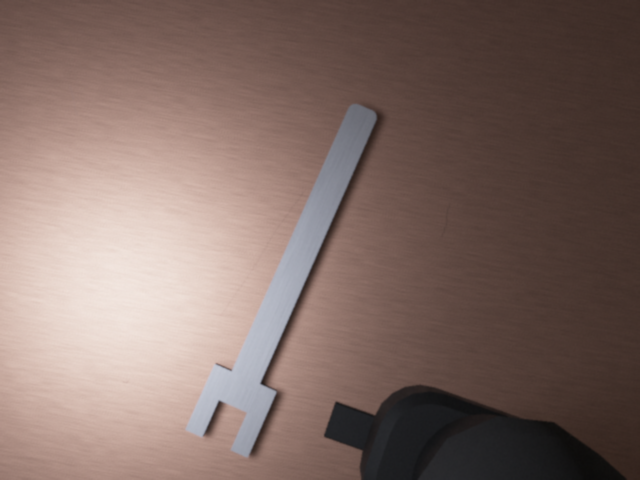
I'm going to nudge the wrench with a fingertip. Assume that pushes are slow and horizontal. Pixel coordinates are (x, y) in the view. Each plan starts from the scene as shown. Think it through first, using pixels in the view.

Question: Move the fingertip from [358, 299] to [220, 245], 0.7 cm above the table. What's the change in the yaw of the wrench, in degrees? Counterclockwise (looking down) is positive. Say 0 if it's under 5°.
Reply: Center of mass: [285, 288]
Looking along the push, its line passes 1.0 cm right of the center of mass.
Pushing on the right turns it counterclockwise.
Answer: 30

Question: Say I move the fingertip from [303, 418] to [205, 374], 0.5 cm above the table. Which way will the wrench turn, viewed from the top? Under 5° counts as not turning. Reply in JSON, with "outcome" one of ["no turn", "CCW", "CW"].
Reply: Center of mass: [285, 288]
Looking along the push, its line passes 7.0 cm left of the center of mass.
Pushing on the left turns it clockwise.
Answer: {"outcome": "CW"}

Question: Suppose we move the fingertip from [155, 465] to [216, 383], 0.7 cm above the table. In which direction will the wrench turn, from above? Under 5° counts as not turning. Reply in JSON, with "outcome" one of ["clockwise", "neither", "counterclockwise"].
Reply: Center of mass: [285, 288]
Looking along the push, its line passes 0.1 cm right of the center of mass.
That leaves almost no lever to turn it.
Answer: {"outcome": "neither"}

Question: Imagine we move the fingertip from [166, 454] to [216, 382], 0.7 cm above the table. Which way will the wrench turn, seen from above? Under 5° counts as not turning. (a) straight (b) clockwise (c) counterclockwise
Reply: Center of mass: [285, 288]
Looking along the push, its line passes 0.2 cm left of the center of mass.
That leaves almost no lever to turn it.
Answer: a

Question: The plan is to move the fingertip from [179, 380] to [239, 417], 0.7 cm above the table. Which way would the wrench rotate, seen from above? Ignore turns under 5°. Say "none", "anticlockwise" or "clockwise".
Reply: Center of mass: [285, 288]
Looking along the push, its line passes 8.4 cm right of the center of mass.
Pushing on the right turns it counterclockwise.
Answer: anticlockwise

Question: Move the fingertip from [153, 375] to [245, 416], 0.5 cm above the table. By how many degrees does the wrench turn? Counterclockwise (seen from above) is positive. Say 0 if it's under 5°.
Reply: Center of mass: [285, 288]
Looking along the push, its line passes 8.4 cm right of the center of mass.
Pushing on the right turns it counterclockwise.
Answer: 15

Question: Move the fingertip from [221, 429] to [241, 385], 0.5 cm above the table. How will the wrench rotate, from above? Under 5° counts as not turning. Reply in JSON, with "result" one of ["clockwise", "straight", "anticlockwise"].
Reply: Center of mass: [285, 288]
Looking along the push, its line passes 0.1 cm left of the center of mass.
That leaves almost no lever to turn it.
Answer: {"result": "straight"}

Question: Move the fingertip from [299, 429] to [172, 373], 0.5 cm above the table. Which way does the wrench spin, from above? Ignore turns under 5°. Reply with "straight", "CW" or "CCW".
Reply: Center of mass: [285, 288]
Looking along the push, its line passes 7.7 cm left of the center of mass.
Pushing on the left turns it clockwise.
Answer: CW
